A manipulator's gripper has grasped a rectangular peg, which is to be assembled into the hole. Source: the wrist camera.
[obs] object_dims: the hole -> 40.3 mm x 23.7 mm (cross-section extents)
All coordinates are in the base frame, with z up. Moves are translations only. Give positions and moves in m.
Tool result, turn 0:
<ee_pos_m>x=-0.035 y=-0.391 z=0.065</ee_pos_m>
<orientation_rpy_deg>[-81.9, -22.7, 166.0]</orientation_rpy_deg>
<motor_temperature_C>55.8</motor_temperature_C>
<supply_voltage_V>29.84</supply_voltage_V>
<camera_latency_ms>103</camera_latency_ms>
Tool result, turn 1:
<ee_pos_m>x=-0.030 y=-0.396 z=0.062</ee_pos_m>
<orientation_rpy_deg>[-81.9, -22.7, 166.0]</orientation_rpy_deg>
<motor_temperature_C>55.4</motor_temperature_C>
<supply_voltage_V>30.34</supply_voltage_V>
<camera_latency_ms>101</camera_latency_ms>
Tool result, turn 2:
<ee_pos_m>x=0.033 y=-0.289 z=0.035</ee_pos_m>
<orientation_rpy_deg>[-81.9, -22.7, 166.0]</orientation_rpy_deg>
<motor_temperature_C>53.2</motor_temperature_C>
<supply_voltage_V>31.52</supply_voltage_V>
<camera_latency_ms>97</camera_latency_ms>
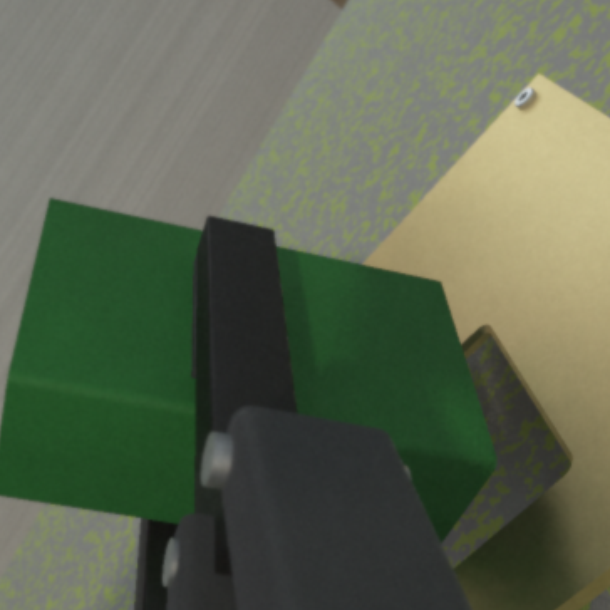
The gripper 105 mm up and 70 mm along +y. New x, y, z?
x=0.033 y=-0.219 z=0.140
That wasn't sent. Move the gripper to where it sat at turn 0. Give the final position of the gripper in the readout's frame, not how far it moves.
x=-0.035 y=-0.391 z=0.065
